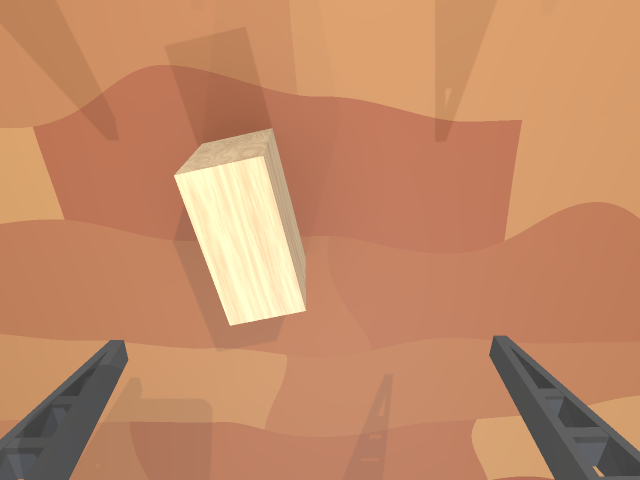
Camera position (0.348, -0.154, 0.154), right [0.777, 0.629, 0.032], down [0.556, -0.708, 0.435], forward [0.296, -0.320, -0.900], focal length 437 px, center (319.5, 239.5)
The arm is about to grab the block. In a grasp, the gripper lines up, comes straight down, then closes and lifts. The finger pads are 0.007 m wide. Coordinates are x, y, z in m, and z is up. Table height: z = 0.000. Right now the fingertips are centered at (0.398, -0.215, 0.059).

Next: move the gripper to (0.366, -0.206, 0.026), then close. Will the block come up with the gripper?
Yes.

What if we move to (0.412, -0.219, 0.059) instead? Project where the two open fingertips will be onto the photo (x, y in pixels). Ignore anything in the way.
(162, 380) and (512, 375)

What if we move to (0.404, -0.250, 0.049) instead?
(99, 406) and (410, 401)

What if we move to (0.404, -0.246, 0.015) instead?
(141, 331) and (399, 329)

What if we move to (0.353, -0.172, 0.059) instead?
(31, 114) and (505, 117)

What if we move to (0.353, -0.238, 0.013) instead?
(24, 242) and (311, 240)

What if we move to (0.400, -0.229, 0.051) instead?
(118, 366) and (452, 361)
